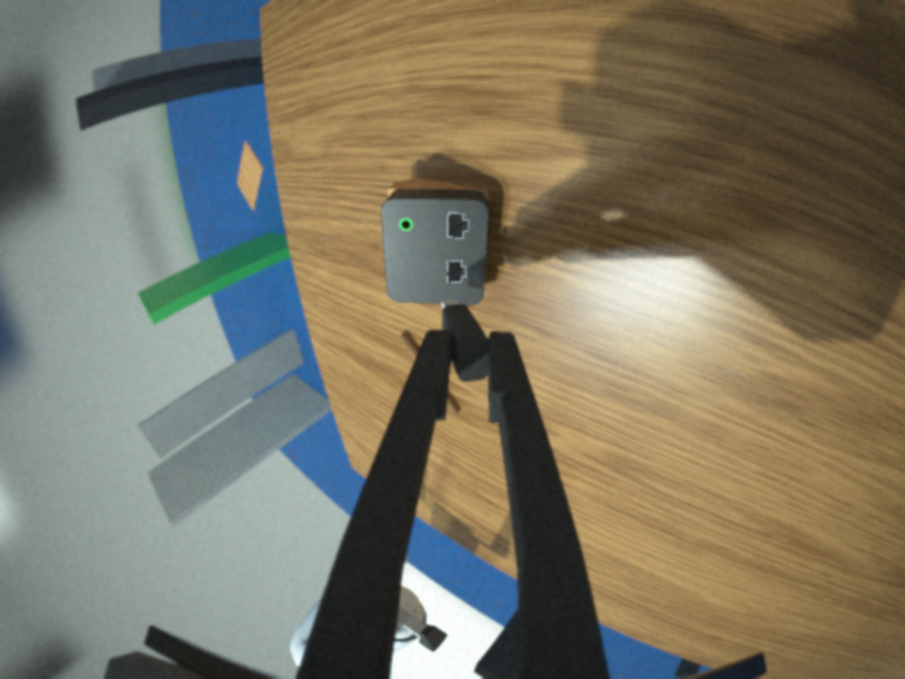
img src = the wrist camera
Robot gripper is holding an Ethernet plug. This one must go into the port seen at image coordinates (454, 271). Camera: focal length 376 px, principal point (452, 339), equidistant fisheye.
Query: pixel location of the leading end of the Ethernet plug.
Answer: (448, 311)

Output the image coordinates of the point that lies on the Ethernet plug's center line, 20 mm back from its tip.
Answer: (457, 328)

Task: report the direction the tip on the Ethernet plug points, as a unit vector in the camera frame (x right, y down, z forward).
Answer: [-0.19, -0.42, 0.89]

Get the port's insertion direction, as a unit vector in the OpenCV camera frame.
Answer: [0.06, -0.59, 0.80]

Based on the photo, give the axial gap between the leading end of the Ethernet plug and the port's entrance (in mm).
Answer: 19.9

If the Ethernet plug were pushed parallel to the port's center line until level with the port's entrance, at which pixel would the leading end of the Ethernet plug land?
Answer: (451, 291)

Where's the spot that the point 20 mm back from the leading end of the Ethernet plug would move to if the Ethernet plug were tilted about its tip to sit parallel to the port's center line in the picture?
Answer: (445, 336)

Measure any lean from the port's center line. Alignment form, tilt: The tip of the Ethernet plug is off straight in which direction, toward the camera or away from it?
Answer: The tip is off straight by 12° away from the camera.

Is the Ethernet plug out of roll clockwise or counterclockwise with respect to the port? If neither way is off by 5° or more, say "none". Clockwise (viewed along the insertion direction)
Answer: none

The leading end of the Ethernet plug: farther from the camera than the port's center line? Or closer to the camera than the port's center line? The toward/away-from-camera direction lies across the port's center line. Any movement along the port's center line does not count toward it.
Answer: farther

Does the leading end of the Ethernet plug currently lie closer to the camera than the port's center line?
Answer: no

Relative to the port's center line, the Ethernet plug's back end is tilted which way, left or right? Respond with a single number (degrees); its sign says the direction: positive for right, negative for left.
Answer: +13

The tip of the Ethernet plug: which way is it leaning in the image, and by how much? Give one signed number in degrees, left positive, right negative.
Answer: 13°
